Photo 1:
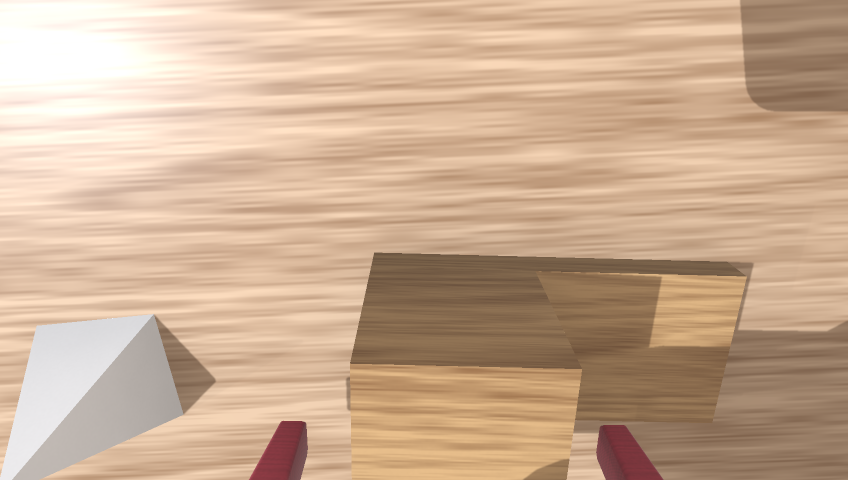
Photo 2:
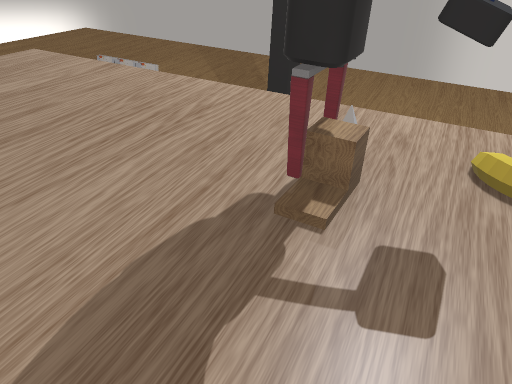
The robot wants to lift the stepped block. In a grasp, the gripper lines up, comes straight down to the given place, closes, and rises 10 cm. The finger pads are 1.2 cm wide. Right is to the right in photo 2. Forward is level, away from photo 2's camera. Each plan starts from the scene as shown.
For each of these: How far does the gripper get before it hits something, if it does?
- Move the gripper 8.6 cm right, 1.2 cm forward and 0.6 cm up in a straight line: About 3.4 cm
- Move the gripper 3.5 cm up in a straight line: All the way
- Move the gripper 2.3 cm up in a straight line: All the way
